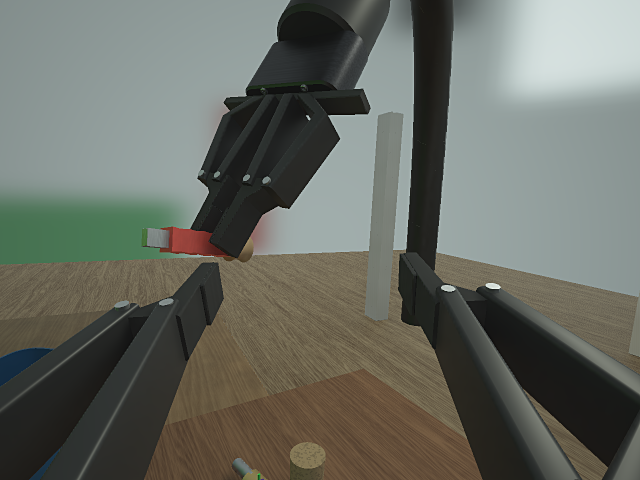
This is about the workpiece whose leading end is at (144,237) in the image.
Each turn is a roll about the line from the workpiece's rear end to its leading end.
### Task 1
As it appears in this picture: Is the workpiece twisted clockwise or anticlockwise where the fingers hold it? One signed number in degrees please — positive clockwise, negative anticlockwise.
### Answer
-14
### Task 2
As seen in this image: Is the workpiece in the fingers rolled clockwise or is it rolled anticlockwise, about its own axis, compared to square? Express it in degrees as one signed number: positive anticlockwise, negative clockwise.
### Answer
14
